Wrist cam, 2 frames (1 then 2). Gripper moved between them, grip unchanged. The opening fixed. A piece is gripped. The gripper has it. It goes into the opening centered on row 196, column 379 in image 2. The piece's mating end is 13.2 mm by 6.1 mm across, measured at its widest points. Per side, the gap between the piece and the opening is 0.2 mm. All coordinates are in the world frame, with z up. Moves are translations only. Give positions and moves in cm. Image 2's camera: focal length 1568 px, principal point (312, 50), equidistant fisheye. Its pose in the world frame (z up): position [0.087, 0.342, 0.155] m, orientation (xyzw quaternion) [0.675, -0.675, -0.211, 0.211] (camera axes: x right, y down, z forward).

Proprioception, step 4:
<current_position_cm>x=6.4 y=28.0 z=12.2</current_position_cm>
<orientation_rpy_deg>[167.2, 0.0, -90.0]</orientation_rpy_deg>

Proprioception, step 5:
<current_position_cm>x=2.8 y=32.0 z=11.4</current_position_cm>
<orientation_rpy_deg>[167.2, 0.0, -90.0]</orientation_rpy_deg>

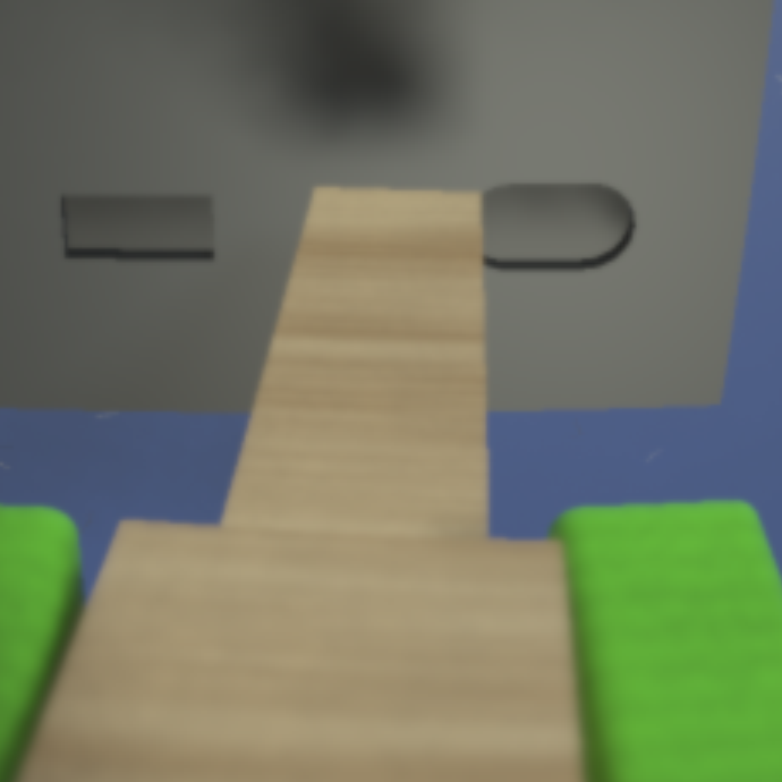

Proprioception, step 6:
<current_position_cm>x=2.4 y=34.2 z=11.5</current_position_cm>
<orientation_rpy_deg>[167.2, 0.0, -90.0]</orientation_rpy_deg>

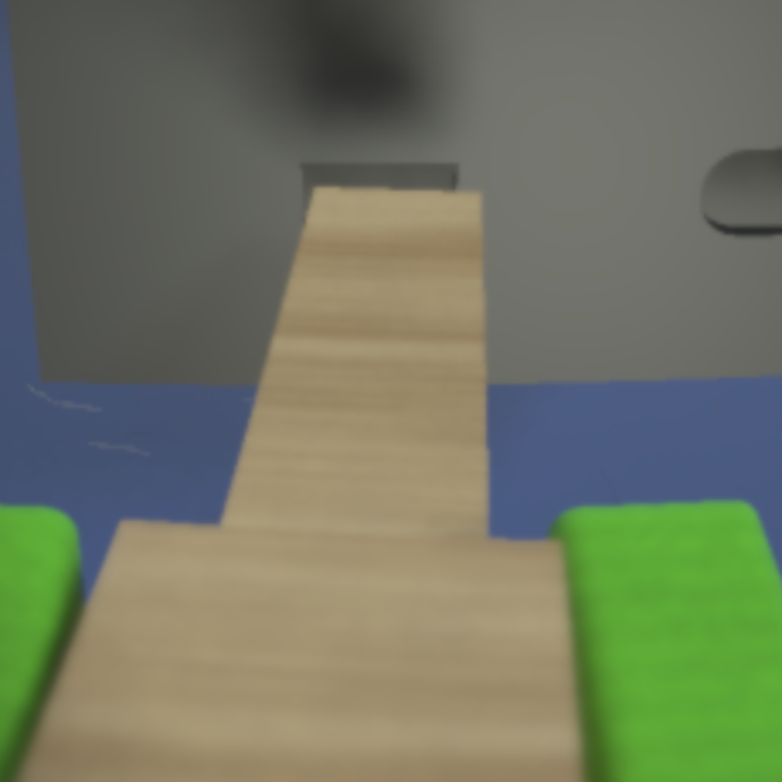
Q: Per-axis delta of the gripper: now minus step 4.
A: x=-4.0 y=6.2 z=-0.7

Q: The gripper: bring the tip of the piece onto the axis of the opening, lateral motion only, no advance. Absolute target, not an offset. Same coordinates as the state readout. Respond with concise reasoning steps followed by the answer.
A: Now at x=2.4 y=34.2 z=11.5
Move by x=-0.3 y=0.1 z=0.1
x: 2.4 - 0.3 = 2.1
y: 34.2 + 0.1 = 34.3
z: 11.5 + 0.1 = 11.6
Final answer: x=2.1 y=34.3 z=11.6

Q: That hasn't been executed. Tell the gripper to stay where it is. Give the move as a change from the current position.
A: x=0.0 y=0.0 z=0.0
